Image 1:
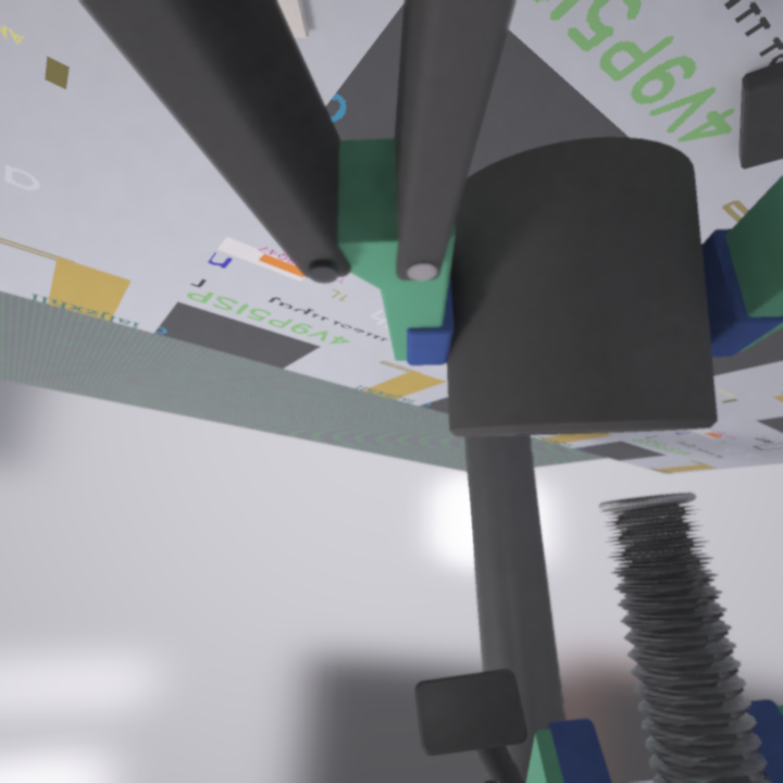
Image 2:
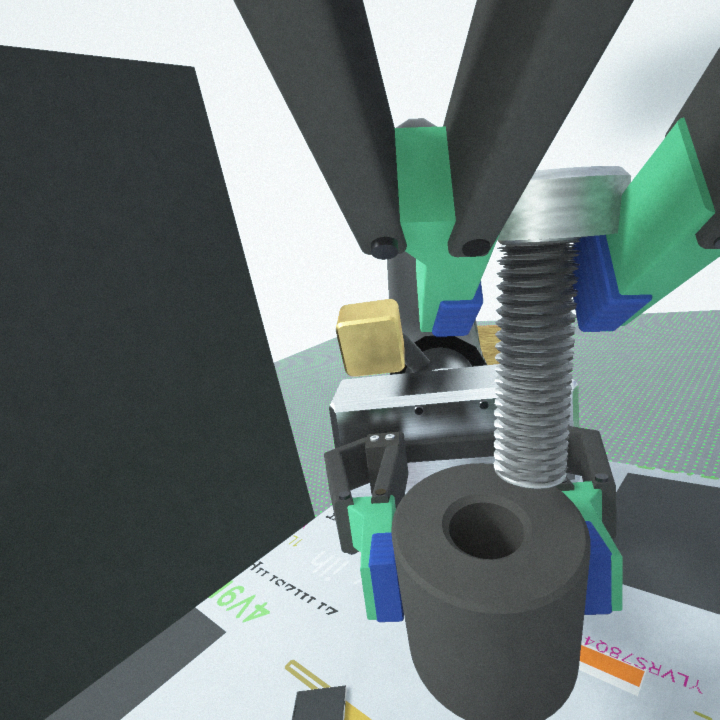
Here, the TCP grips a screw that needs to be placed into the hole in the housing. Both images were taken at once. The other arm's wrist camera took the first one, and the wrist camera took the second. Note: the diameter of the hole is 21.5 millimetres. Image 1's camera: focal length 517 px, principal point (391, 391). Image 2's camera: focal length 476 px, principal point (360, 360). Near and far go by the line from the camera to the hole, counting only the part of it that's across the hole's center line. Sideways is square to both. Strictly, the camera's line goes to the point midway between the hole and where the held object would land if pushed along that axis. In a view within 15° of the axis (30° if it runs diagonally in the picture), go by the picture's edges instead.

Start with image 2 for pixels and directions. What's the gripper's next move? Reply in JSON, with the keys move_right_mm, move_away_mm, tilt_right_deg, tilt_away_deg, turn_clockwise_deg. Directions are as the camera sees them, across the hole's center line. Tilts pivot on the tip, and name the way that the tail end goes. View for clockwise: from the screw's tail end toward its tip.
{"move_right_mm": -12.1, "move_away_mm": -7.1, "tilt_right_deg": -2, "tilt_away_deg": -11, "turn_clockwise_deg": 0}

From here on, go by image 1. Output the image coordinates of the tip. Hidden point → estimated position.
(645, 498)

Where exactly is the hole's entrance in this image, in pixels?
(571, 432)

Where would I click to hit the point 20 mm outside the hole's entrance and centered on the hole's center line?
(577, 522)

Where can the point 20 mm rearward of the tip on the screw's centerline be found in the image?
(667, 597)

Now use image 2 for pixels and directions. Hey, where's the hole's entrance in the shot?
(485, 524)

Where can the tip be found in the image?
(529, 471)

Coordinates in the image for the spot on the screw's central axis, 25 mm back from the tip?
(532, 388)

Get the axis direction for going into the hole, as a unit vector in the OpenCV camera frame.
[0.15, 0.88, 0.44]

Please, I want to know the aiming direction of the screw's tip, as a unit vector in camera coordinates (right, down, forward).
[0.06, 0.96, 0.28]

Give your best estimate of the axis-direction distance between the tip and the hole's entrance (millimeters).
14.5

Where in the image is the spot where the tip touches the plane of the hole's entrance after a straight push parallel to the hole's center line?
(528, 509)

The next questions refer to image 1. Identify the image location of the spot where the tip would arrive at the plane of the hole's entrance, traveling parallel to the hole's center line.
(639, 430)
